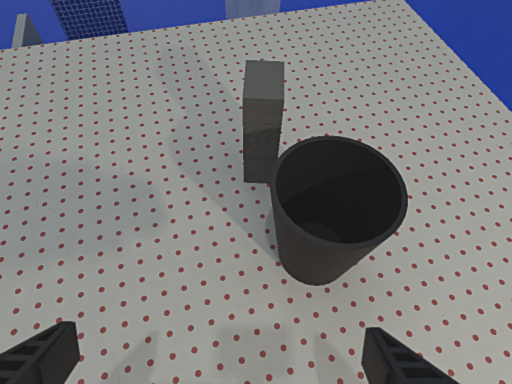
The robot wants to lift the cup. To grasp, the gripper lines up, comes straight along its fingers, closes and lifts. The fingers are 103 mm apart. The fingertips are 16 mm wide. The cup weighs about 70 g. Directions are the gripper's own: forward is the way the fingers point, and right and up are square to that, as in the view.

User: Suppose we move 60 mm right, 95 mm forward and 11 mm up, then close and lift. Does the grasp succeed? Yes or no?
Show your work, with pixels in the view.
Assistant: Open fingertips: (249, 220) and (415, 224)
Their height above the table: 74 mm
Way in: clear.
The fingers overlap it by 34 mm from their tips.
Width at the pads: 74 mm
Once gripped, the pads press on it about 20° from head-on.
Weight: about 70 g
Center of mass: (322, 226)
The pads can hold that.
Answer: Yes

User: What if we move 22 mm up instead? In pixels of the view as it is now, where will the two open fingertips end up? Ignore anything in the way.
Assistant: (71, 286) and (370, 292)

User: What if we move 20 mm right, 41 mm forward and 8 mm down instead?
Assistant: (163, 295) and (376, 299)

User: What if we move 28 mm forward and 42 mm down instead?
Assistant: (117, 374) and (335, 378)
